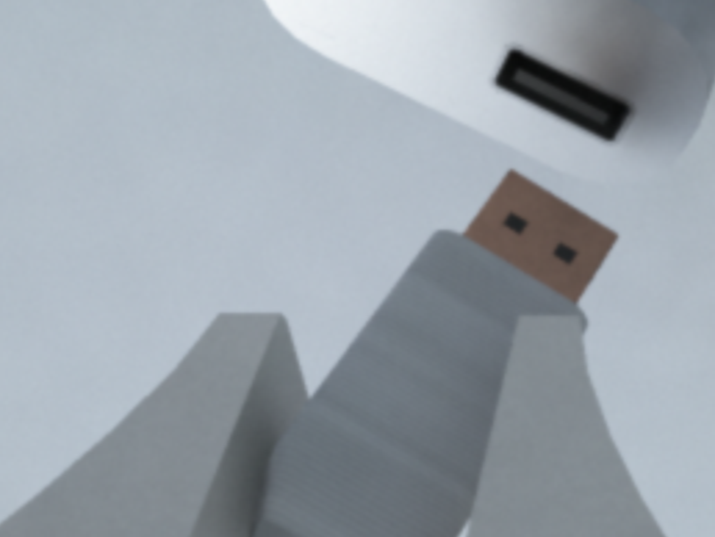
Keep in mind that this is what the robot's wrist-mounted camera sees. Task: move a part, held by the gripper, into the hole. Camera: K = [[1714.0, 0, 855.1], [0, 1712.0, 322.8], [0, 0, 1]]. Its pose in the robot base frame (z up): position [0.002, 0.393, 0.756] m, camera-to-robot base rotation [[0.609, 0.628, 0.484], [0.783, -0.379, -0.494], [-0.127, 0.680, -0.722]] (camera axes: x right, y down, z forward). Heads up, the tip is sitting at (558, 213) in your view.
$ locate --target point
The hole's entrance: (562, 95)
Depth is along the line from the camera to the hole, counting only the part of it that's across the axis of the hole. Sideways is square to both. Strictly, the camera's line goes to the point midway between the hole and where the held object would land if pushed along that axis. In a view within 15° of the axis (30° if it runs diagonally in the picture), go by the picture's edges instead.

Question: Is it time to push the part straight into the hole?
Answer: No. Swing the part's tail end 9° right and 6° toward the camera, pivoting on its tip. Move the part 4 mm left and 6 mm toward the camera. Then guide it straight in.
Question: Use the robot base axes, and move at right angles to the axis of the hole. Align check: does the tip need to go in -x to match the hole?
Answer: Yes
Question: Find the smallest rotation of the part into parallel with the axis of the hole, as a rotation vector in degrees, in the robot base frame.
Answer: [-9, 5, 0]
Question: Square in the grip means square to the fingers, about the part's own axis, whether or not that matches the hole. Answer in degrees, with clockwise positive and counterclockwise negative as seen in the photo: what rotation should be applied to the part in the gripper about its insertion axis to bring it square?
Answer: -27°
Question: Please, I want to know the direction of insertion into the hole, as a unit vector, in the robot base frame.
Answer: [0.00, 0.00, -1.00]
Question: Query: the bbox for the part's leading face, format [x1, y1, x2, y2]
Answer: [497, 166, 621, 259]
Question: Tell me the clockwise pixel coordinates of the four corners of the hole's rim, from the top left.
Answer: (511, 45), (633, 107), (612, 143), (492, 83)
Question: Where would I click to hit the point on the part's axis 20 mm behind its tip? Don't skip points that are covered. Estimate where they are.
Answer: (461, 356)
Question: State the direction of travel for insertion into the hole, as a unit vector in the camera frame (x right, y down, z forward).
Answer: [0.13, -0.68, 0.72]
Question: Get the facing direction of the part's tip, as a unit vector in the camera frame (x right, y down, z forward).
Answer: [0.31, -0.67, 0.67]
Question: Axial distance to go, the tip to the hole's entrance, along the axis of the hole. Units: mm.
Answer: 9 mm
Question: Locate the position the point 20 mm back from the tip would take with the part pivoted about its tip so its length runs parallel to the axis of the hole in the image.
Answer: (501, 359)
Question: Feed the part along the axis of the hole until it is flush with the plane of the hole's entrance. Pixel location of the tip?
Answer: (581, 155)
